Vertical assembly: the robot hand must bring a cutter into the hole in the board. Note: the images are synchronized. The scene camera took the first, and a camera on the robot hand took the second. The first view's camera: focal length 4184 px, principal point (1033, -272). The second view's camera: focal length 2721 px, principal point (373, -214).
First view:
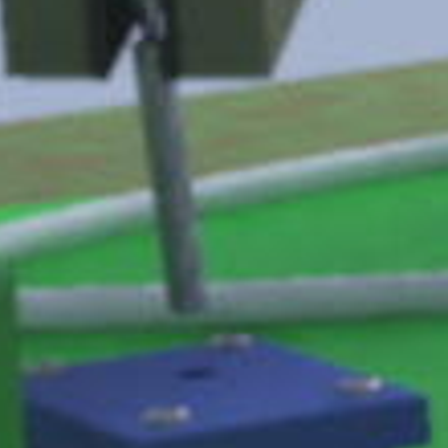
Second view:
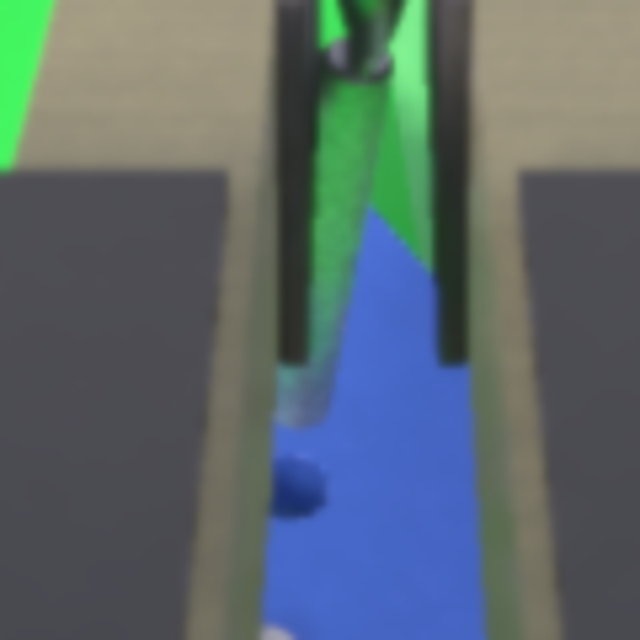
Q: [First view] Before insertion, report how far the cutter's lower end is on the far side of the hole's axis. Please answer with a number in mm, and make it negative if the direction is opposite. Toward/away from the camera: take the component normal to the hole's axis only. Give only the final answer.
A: 0
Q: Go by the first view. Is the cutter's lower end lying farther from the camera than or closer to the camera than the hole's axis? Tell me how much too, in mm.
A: 0 mm
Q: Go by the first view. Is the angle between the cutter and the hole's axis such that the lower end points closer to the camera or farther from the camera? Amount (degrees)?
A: 0.0 degrees
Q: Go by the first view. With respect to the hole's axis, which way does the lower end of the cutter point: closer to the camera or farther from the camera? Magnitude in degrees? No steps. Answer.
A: 0.0 degrees
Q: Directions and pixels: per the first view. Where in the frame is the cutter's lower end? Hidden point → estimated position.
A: (188, 309)
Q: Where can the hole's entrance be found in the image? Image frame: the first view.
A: (194, 373)
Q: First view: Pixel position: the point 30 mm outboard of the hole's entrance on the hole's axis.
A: (181, 95)
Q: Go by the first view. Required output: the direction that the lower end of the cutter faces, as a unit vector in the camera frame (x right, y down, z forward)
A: [0.13, 0.99, 0.06]
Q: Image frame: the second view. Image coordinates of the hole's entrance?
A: (289, 486)
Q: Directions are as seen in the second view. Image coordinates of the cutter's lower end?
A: (296, 407)
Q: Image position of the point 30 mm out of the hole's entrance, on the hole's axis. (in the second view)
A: (305, 147)
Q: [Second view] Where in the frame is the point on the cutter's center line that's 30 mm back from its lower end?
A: (360, 46)
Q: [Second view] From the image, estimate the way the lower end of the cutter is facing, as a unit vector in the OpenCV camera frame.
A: [-0.13, 0.80, 0.58]
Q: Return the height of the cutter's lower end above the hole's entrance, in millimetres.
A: 7 mm
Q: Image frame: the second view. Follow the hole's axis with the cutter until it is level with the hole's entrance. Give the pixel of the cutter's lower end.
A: (293, 480)
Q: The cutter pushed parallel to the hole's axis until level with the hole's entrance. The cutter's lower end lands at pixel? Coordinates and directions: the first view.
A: (191, 374)
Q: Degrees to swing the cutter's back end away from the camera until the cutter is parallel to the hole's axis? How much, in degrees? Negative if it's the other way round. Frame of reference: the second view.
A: -1.1
